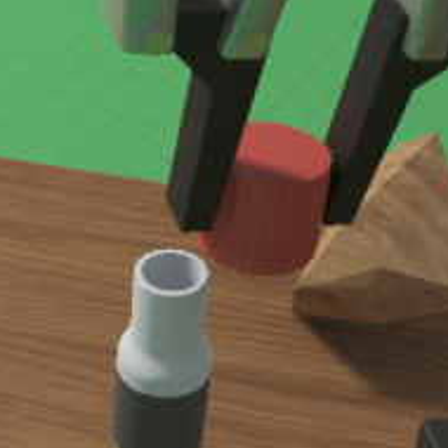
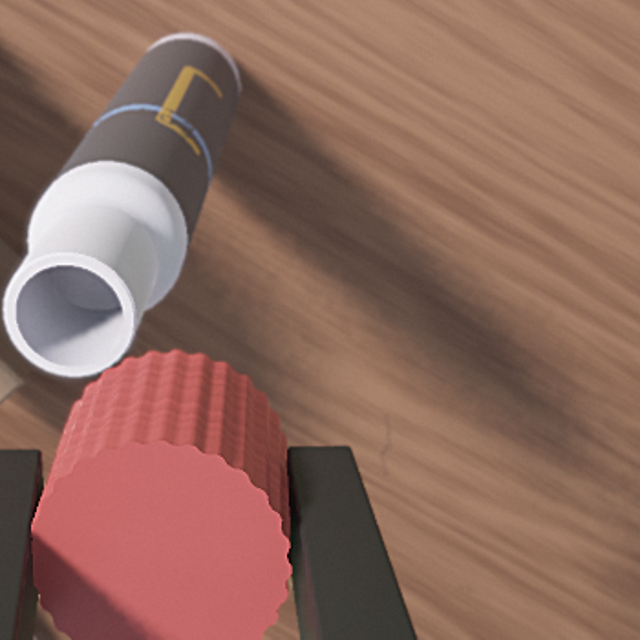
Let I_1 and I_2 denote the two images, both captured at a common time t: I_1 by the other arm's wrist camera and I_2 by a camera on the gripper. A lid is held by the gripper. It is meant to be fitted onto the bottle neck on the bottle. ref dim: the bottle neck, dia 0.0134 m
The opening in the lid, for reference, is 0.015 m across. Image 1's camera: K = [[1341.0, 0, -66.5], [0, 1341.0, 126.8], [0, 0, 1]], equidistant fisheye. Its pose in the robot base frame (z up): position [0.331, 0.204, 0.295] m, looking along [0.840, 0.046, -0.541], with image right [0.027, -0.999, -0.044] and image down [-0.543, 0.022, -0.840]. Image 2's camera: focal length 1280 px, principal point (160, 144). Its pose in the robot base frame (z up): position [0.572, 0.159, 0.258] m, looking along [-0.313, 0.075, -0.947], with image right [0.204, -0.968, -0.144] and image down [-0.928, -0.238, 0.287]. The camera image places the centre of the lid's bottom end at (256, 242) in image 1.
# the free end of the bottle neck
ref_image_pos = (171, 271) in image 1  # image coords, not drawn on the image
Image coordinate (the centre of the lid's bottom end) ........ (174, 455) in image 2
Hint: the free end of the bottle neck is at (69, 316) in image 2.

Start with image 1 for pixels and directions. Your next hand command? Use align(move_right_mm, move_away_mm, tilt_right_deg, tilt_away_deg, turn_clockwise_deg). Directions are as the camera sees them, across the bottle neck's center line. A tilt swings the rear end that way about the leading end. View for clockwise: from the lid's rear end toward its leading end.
align(-14.3, 2.9, -2, -5, 0)
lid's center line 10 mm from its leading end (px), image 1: (264, 192)
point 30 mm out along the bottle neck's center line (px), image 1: (182, 129)
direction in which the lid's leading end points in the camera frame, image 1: [-0.01, 0.88, 0.48]
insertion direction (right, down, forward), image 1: [0.04, 0.84, 0.54]
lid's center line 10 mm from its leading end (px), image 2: (166, 511)
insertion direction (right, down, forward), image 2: [0.14, -0.29, 0.95]
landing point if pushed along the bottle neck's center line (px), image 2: (189, 401)
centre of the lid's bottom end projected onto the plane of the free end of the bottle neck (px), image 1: (250, 289)

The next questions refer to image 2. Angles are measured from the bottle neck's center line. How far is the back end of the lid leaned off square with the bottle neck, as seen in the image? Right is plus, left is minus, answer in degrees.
2.2°

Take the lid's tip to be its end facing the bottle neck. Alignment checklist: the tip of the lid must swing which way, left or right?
right
